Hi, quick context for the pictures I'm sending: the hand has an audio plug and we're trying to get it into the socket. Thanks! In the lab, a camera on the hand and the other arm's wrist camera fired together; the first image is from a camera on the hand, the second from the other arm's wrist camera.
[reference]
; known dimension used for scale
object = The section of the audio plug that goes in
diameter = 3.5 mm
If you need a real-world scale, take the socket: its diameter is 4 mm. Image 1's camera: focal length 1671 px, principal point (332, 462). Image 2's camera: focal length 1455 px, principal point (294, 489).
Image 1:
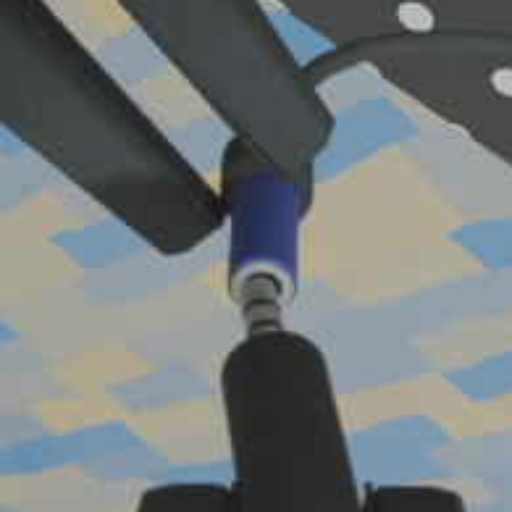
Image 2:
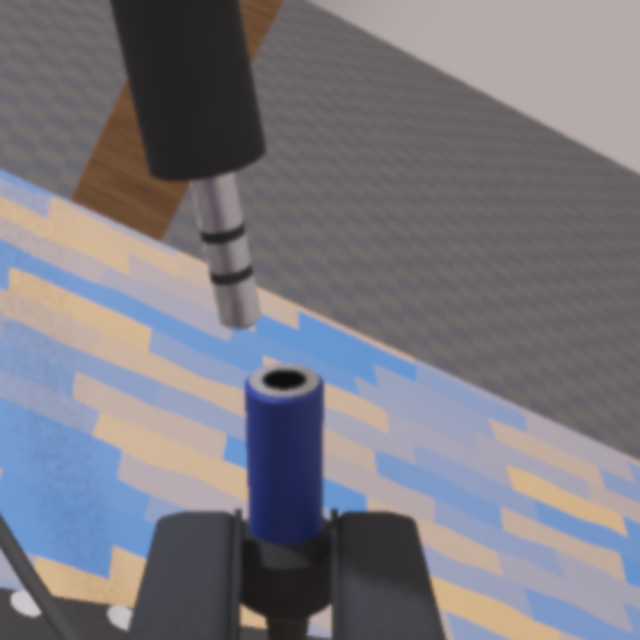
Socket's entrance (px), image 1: (262, 287)
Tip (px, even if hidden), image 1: (256, 290)
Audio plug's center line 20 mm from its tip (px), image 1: (282, 416)
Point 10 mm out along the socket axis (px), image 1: (259, 352)
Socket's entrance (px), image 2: (284, 380)
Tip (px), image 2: (241, 323)
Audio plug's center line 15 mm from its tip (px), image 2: (205, 146)
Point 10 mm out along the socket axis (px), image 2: (282, 274)
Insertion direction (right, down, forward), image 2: [0.01, 0.84, 0.54]
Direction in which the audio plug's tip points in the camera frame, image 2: [0.17, 0.84, 0.51]
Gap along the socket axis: 7.5 mm
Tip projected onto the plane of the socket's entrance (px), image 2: (244, 403)
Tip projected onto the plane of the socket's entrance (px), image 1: (259, 243)

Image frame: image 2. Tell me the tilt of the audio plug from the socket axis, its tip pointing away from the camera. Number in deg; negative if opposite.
-2

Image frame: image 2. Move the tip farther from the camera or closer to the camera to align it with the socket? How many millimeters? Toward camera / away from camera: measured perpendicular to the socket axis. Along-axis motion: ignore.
4.0 mm farther

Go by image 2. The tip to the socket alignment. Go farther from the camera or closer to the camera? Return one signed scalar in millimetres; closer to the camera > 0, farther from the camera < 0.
-4.0

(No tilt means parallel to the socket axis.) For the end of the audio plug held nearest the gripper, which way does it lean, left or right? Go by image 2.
left

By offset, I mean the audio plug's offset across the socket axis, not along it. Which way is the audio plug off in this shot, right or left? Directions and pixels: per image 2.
It's off to the left.

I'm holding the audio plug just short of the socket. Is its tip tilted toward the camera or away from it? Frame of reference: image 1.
Away from the camera.

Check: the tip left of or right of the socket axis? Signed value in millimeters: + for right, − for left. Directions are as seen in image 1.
-0.5
